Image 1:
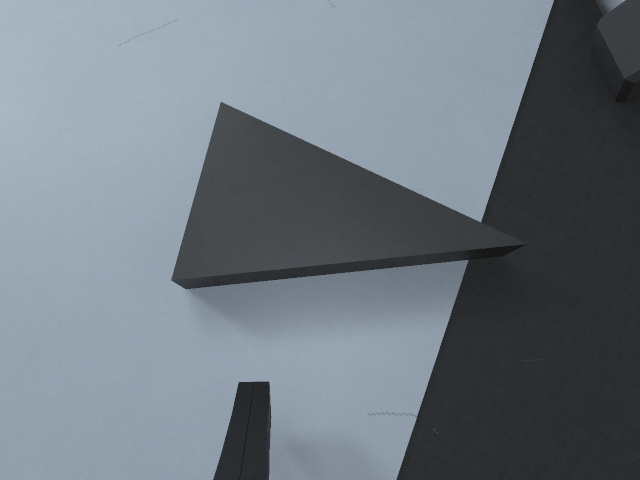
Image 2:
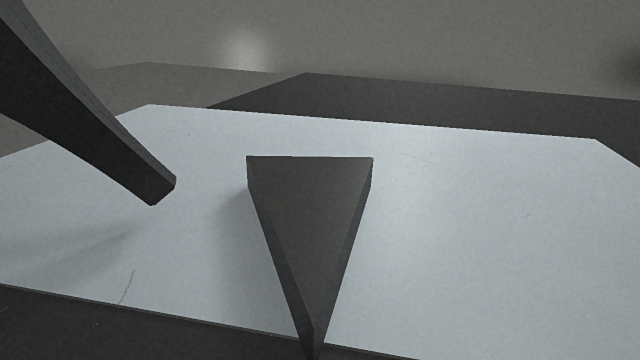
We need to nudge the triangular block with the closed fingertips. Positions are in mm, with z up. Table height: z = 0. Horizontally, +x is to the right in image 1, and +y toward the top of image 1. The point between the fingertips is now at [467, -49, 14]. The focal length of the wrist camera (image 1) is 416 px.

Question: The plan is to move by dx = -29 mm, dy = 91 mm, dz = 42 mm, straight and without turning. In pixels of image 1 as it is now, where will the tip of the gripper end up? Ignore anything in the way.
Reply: [158, 94]

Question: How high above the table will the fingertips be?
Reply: 55 mm

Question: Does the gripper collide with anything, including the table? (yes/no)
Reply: no
